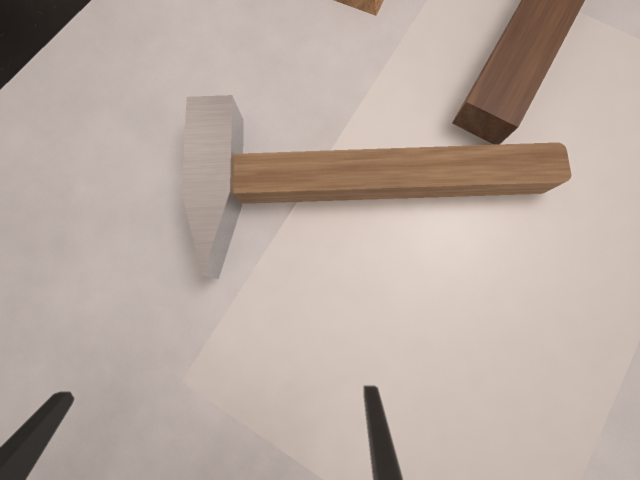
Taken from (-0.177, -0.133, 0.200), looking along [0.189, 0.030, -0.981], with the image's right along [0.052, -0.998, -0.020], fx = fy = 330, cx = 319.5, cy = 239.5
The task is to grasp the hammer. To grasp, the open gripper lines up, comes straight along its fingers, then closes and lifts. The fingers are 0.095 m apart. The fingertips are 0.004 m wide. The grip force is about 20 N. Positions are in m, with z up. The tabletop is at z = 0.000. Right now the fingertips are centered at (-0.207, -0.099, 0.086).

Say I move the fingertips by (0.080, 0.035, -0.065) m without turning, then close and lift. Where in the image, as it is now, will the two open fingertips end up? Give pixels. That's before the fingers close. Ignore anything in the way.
(126, 210) and (293, 206)

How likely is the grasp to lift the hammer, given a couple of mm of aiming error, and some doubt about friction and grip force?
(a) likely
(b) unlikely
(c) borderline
c
